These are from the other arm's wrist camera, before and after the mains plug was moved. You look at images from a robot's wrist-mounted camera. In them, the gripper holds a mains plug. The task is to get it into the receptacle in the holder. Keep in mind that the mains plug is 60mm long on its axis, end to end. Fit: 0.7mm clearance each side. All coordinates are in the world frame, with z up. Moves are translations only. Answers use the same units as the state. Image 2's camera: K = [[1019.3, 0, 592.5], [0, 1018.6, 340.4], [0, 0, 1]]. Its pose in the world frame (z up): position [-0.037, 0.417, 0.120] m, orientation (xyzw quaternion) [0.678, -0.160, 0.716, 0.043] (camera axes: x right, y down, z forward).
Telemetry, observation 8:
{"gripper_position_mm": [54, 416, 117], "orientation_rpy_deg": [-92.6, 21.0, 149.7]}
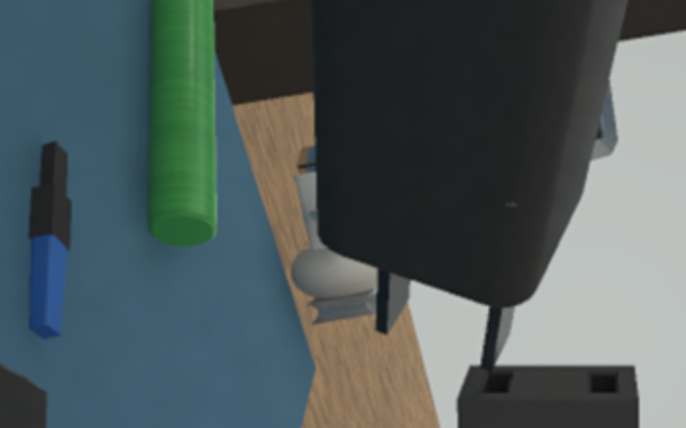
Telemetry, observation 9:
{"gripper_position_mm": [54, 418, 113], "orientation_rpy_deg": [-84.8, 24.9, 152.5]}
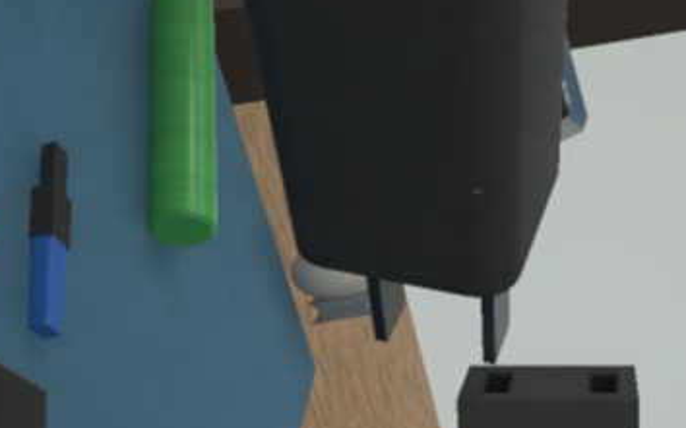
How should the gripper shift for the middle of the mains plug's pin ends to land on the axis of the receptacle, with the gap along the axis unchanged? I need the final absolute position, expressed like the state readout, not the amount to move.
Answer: [55, 416, 125]
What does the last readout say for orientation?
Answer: [-84.8, 24.9, 152.5]
